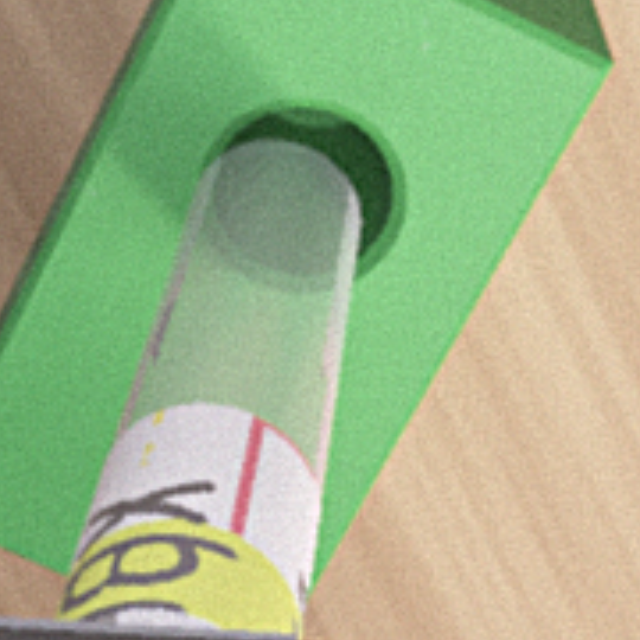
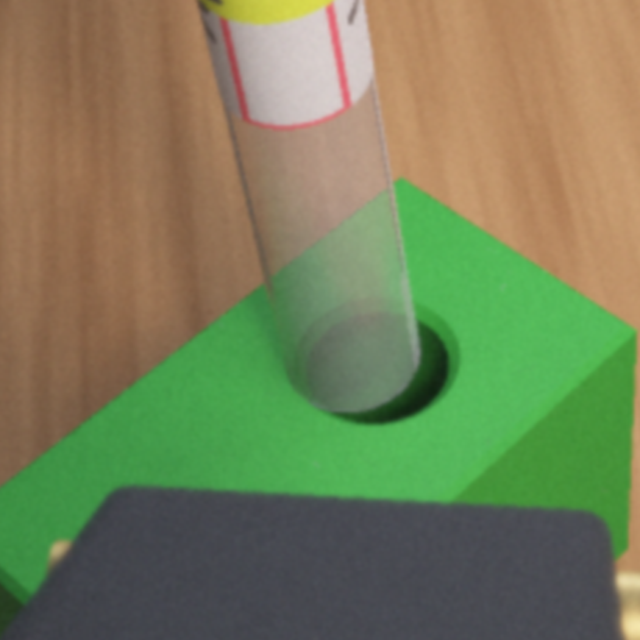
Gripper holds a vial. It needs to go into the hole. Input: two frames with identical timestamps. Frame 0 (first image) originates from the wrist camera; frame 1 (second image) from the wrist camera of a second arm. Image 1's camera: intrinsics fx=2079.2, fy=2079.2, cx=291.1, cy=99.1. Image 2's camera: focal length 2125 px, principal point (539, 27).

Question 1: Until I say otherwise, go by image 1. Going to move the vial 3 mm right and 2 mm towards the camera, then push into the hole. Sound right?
No. Swing the vial's rear end 2° right and 4° towards the camera, pivoting on its leading end. Then make that move, and push it straight in.
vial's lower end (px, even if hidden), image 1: (276, 214)
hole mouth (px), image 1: (302, 197)
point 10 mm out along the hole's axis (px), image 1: (298, 232)
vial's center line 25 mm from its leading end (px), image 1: (250, 321)
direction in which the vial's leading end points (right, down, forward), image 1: [0.09, -0.38, 0.92]
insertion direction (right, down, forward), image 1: [0.05, -0.32, 0.94]
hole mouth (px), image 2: (377, 359)
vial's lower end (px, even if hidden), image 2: (353, 361)
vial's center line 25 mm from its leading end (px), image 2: (329, 244)
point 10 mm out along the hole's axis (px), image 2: (373, 312)
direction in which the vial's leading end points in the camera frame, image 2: [0.06, 0.72, 0.69]
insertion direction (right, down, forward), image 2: [0.00, 0.75, 0.66]
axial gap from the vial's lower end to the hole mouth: 1 mm
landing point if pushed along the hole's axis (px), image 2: (353, 364)
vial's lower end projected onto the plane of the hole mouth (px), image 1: (276, 211)
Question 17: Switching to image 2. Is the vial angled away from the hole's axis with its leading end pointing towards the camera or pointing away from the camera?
away
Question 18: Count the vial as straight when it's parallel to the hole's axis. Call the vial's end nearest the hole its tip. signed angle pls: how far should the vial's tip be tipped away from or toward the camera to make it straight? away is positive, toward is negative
-2°
